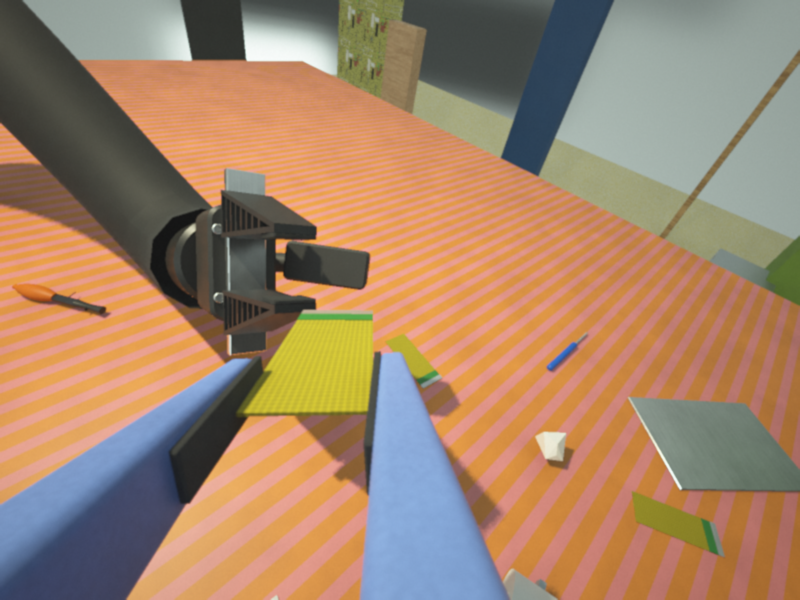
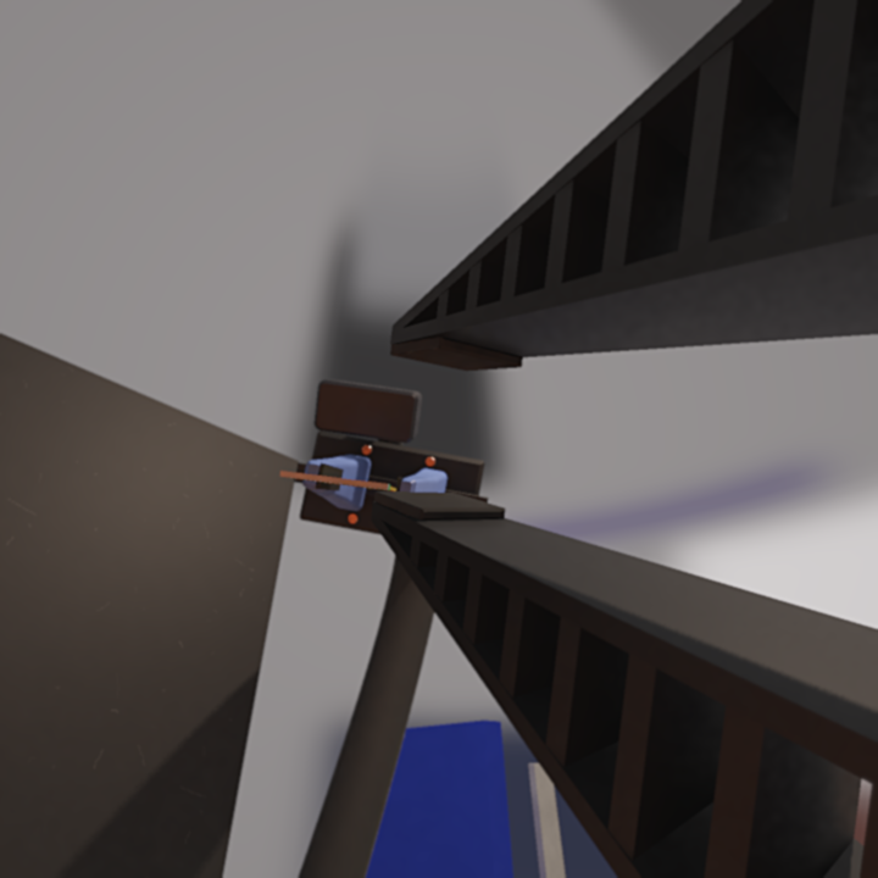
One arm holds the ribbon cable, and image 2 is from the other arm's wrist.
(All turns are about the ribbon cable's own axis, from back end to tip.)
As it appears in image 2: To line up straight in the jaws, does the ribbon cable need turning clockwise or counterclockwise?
Clockwise

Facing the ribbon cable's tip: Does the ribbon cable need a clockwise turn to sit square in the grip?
Yes

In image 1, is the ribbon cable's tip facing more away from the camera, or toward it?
Away

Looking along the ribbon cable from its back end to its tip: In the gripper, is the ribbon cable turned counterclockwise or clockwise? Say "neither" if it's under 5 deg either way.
neither

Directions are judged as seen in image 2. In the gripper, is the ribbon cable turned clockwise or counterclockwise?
Counterclockwise
